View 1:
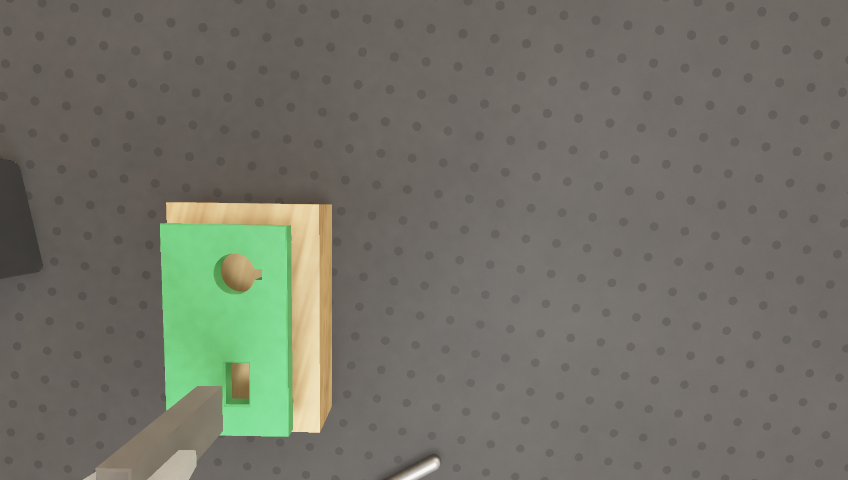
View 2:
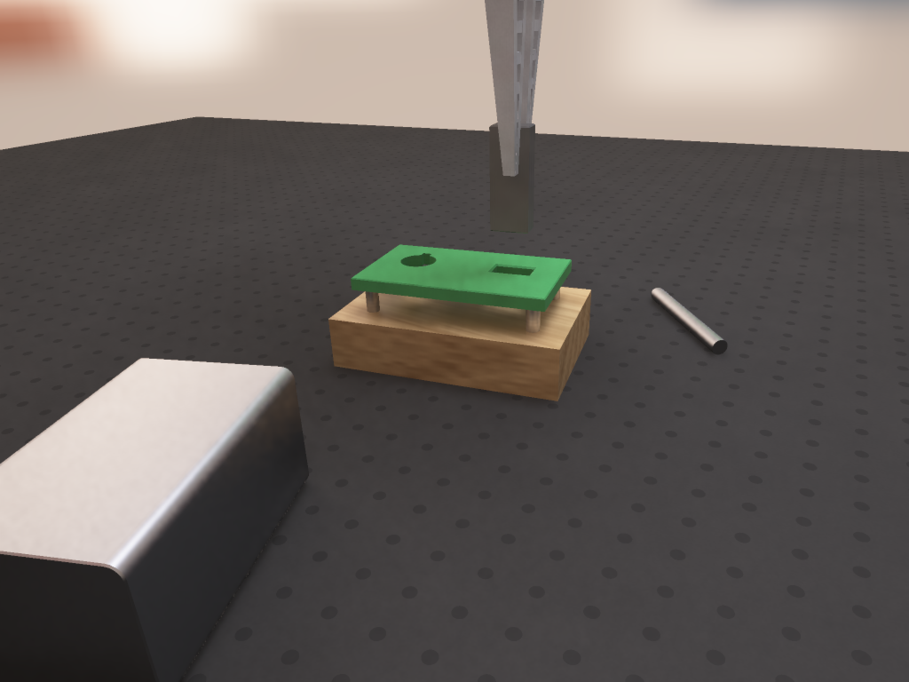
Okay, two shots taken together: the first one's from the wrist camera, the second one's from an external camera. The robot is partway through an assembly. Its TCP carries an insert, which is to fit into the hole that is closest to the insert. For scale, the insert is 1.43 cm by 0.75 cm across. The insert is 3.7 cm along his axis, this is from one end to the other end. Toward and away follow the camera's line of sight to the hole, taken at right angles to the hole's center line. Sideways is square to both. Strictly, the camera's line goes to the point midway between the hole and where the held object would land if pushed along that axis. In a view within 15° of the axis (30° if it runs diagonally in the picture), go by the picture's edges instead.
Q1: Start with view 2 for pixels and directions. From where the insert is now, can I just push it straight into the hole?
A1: Yes. It's lined up and straight, so push it straight in.
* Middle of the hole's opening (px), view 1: (236, 384)
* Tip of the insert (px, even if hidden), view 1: (211, 407)
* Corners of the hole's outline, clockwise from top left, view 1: (224, 363), (248, 363), (248, 405), (225, 405)
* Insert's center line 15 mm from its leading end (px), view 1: (180, 437)
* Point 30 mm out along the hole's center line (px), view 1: (182, 436)
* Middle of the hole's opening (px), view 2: (512, 269)
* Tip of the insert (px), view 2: (511, 229)
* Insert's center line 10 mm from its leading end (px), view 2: (512, 203)
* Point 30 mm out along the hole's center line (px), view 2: (512, 190)
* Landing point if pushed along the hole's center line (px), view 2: (511, 269)
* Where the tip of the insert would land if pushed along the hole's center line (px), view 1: (235, 384)
